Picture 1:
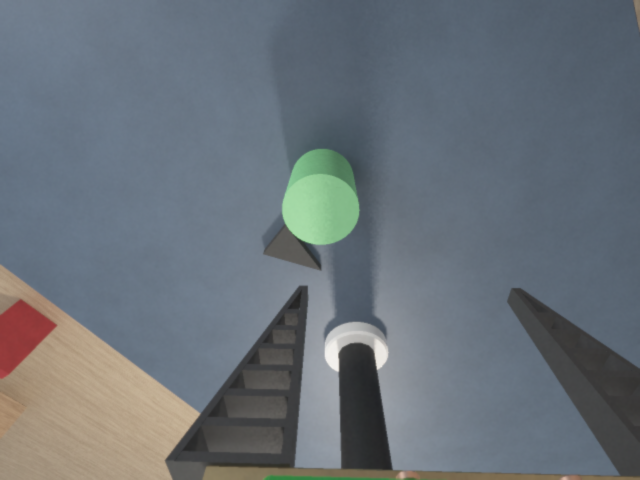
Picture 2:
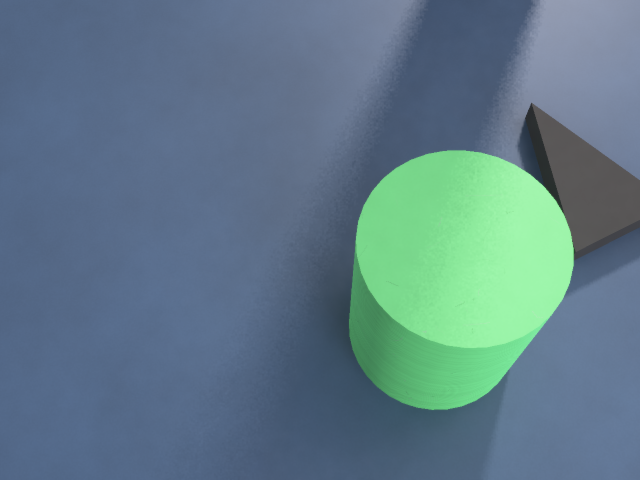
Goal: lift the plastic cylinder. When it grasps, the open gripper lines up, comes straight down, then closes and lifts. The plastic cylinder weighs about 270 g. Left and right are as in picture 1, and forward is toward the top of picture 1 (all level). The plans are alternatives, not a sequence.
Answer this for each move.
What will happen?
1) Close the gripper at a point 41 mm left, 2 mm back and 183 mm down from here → It slips out as the fingers close.
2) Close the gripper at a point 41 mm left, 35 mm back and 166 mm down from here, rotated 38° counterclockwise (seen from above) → It's held firmly, and lifts cleanly.
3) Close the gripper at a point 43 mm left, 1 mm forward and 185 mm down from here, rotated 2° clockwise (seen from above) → A finger catches its edge, and pushes it aside.
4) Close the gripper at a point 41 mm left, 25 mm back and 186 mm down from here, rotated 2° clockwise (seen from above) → It's held firmly, and lifts cleanly.
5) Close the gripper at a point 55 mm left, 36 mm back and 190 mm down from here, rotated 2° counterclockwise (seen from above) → A finger hits the plastic cylinder on the way in.
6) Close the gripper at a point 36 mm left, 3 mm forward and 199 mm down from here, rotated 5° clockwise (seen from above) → It slips out as the fingers close.
